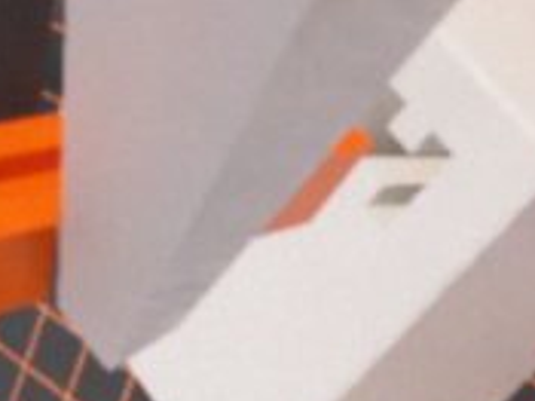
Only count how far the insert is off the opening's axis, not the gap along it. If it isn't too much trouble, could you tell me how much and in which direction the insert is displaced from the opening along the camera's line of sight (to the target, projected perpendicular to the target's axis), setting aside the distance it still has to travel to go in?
0.6 mm away from the camera

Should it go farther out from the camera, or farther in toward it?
Farther in toward the camera, 0.6 mm.

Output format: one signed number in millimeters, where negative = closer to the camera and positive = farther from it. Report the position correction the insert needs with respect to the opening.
-0.6

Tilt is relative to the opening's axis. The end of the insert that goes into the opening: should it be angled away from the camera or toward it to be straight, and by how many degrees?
Toward the camera, 2.0°

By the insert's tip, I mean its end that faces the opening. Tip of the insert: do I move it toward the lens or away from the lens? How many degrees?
Toward the lens, 2.0°

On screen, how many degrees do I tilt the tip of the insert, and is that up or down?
8.2°, down

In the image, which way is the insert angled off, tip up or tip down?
Tip up

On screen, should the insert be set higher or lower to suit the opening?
lower

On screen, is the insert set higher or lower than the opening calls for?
higher
